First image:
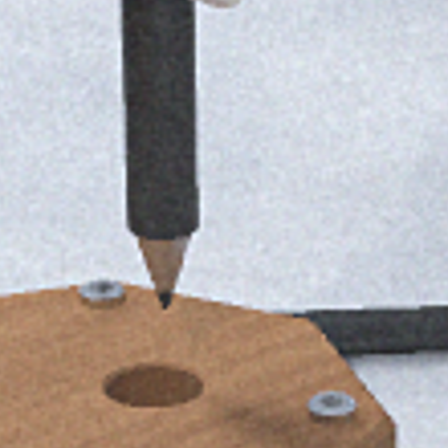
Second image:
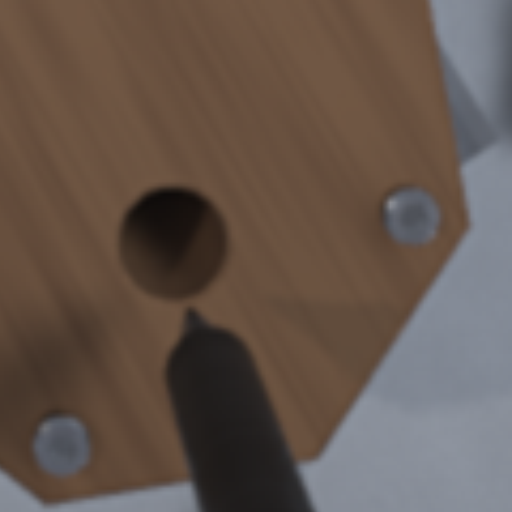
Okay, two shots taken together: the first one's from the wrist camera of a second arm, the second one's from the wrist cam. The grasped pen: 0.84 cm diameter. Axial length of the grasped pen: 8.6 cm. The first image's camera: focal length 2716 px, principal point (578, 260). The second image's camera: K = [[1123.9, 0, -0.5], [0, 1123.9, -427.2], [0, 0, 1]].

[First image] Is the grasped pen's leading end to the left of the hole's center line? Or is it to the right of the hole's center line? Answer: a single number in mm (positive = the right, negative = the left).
1.5
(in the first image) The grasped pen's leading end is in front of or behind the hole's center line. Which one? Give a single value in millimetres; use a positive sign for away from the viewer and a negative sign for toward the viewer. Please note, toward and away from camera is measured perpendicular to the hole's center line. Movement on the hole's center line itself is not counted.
0.2
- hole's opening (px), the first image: (154, 384)
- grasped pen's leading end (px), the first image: (165, 307)
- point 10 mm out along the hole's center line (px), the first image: (152, 309)
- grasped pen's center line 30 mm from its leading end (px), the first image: (159, 70)
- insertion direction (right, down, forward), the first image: [-0.04, 0.92, 0.40]
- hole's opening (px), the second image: (173, 245)
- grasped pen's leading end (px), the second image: (190, 311)
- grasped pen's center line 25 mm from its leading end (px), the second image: (248, 488)
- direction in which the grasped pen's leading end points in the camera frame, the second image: [-0.01, 0.10, 0.99]
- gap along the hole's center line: 10.1 mm
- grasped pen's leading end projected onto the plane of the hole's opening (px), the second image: (173, 260)
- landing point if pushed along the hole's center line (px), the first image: (167, 383)
